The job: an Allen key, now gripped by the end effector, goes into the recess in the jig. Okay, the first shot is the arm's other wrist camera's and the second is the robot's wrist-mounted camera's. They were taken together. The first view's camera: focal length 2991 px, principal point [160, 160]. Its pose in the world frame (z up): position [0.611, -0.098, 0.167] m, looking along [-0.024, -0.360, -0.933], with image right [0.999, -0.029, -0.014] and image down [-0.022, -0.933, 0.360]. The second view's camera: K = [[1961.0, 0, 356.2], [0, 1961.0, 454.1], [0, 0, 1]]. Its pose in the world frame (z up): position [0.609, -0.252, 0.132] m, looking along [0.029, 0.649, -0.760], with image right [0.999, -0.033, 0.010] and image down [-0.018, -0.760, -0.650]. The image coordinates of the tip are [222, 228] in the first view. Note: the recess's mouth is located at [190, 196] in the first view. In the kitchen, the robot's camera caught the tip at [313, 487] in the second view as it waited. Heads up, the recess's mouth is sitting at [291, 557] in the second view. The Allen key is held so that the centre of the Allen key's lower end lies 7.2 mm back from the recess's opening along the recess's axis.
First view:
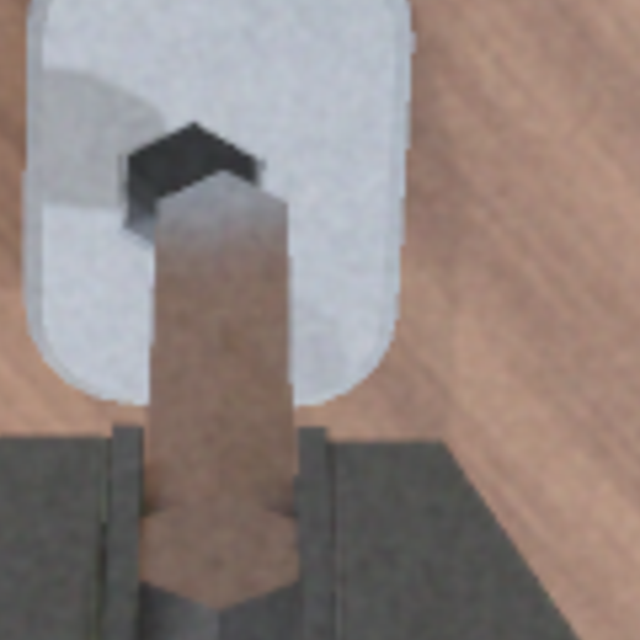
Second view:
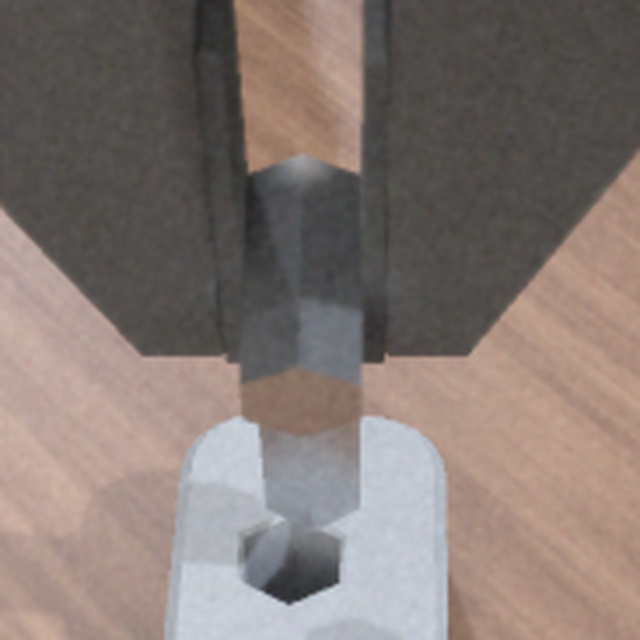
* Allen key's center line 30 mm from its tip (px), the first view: [217, 602]
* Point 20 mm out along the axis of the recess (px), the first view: [188, 345]
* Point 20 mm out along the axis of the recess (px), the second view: [287, 380]
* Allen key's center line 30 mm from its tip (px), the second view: [303, 258]
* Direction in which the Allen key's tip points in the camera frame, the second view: [0.00, 0.48, 0.88]
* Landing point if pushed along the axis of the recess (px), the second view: [314, 546]
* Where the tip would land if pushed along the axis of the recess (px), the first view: [221, 179]
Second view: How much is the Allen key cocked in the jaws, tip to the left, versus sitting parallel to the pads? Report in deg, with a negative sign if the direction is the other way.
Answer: 0
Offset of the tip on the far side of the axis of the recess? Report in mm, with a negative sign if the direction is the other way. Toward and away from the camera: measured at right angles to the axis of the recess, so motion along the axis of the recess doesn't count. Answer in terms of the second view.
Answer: 1.0
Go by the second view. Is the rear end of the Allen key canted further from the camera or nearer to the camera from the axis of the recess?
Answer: Nearer
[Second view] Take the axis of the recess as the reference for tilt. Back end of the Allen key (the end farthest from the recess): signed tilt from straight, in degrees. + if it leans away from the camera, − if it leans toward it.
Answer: -12°
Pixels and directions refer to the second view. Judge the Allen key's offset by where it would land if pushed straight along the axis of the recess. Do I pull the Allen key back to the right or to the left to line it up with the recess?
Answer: left
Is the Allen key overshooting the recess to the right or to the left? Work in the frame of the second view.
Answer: right
